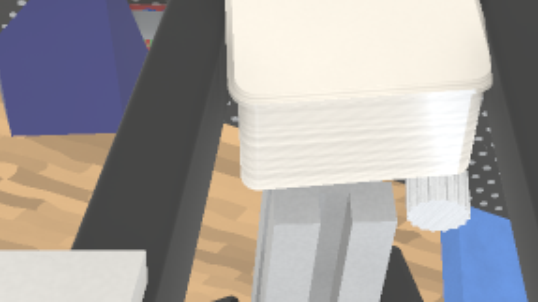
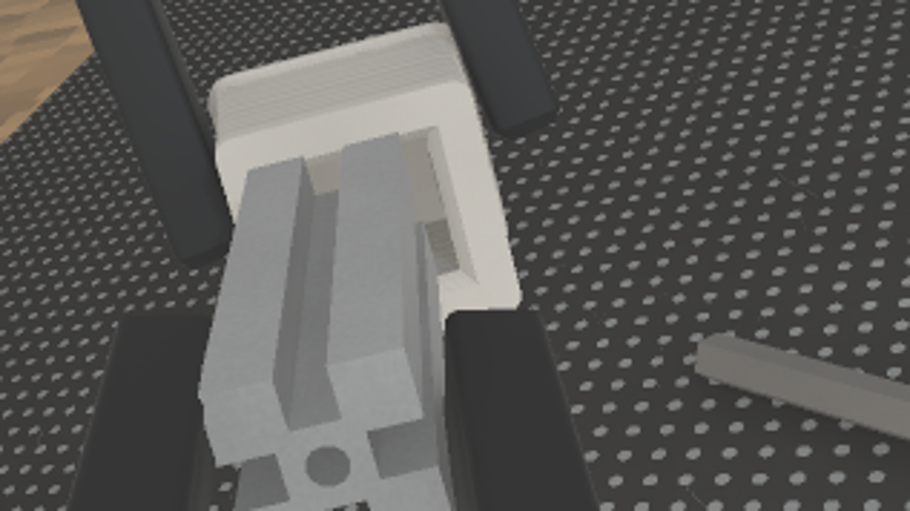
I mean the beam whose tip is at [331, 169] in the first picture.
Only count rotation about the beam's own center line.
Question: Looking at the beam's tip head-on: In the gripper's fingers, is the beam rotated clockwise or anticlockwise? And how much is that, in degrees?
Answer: clockwise, 15 deg
